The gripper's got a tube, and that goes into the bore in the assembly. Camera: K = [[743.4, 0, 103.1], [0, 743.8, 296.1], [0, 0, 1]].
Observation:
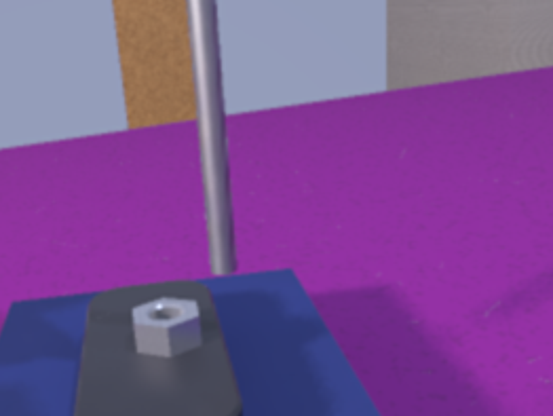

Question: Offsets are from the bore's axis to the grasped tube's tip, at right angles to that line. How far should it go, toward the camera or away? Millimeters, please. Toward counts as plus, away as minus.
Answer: +4.3 mm
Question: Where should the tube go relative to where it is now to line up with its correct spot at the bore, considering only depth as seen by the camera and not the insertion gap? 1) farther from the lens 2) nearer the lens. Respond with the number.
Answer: 2
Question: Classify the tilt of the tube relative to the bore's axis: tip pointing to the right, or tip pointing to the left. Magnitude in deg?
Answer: 0.0°
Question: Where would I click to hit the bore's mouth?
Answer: [165, 312]
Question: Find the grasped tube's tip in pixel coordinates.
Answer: [224, 270]
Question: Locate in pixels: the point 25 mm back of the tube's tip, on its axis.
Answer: [216, 177]
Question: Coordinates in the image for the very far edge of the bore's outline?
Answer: [165, 305]
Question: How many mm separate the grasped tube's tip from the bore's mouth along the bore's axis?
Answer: 8.4 mm
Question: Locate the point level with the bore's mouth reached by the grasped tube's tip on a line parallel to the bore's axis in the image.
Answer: [226, 299]
